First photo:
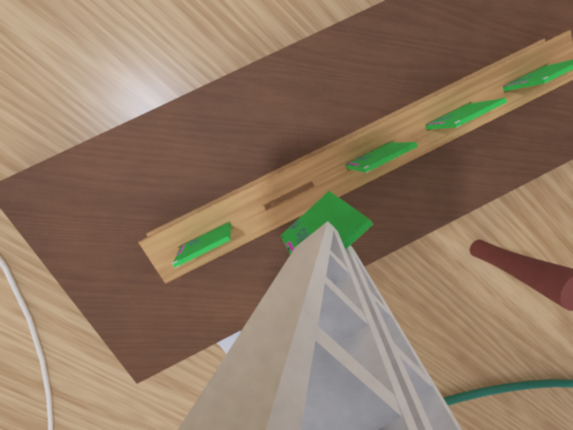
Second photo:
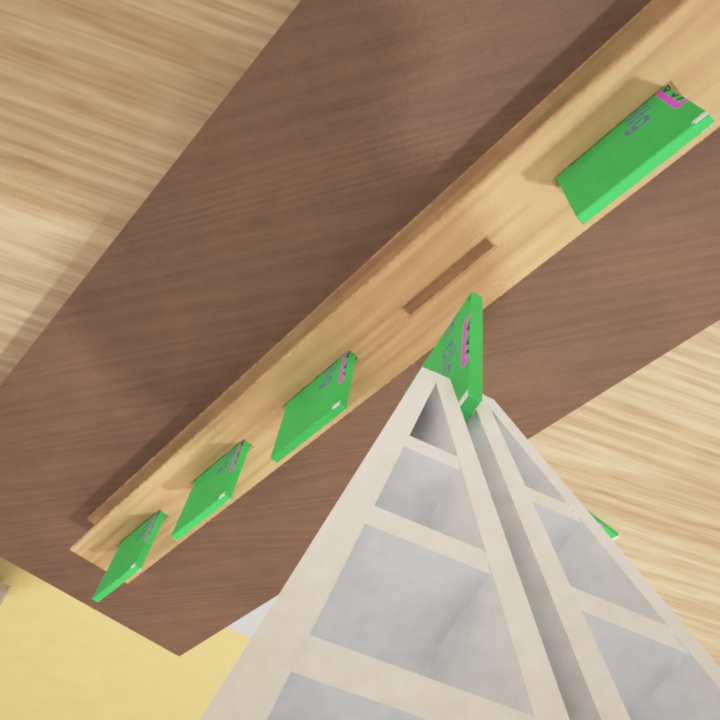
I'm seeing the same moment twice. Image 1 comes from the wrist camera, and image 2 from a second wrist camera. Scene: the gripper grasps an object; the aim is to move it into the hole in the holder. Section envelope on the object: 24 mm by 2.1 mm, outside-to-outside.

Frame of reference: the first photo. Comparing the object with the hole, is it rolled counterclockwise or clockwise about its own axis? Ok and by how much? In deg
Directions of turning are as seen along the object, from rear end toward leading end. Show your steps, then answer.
Across its leading end, its midline runs from (282, 237) to (330, 192)
Matched to the hole, that would run from (276, 229) to (335, 200)
So it's rolled about 18° counterclockwise
Answer: 18° counterclockwise
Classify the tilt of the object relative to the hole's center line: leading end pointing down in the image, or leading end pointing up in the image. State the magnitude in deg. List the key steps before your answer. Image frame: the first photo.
Leading end at (306, 214)
10 mm back along its center line: (314, 224)
If it were straight, that would be at (312, 221)
The difference has a component of 2.6 px down in the image
At about 2.91 px/mm, that's 2.6 / 2.91 = 0.9 mm
Its rear end leans asin(0.9 / 10) = 5° that way, so its leading end points up in the image
Answer: 5° up
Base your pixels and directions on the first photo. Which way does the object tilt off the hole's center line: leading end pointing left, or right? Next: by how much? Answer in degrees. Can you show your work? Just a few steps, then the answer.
Leading end at (306, 214)
10 mm back along its center line: (314, 224)
If it were straight, that would be at (312, 221)
The difference has a component of 1.2 px right
At about 2.92 px/mm, that's 1.2 / 2.92 = 0.4 mm
Its rear end leans asin(0.4 / 10) = 2° that way, so its leading end points left
Answer: 2° left
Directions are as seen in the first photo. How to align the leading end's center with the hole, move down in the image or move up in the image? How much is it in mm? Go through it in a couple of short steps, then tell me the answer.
Leading end at (306, 214), hole at (289, 195)
Gap along the axis ≈ 29.8 mm
Pushed straight in, it lands at (291, 200)
Its miss has a component of 4.3 px down in the image
Scale that way ≈ 2.16 px/mm
Offset = 4.3 / 2.16 = 2.0 mm
Answer: 2.0 mm up
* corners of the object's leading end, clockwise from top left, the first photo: (280, 235), (328, 190), (332, 194), (284, 239)
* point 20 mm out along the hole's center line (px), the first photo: (298, 204)
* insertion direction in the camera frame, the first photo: [-0.17, -0.23, 0.96]
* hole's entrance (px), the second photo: (446, 279)
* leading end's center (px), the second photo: (441, 347)
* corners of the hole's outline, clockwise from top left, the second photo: (401, 309), (485, 238), (494, 247), (409, 316)
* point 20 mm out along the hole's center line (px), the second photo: (448, 326)
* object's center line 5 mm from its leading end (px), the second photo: (439, 361)
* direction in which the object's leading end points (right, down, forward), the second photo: [0.17, -0.49, 0.86]
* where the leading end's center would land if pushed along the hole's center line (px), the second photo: (439, 272)
